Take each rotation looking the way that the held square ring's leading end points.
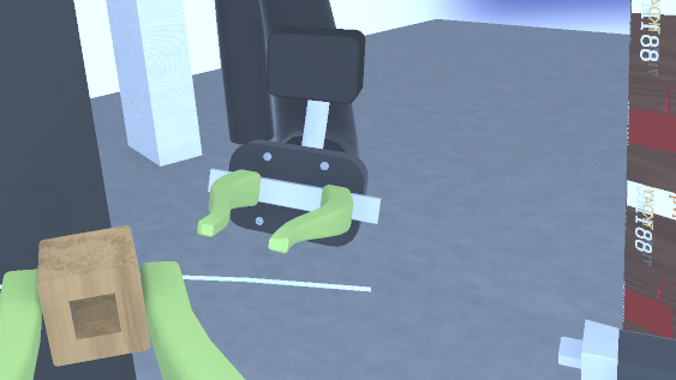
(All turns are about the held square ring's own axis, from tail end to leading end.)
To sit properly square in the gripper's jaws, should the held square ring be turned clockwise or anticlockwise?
Clockwise
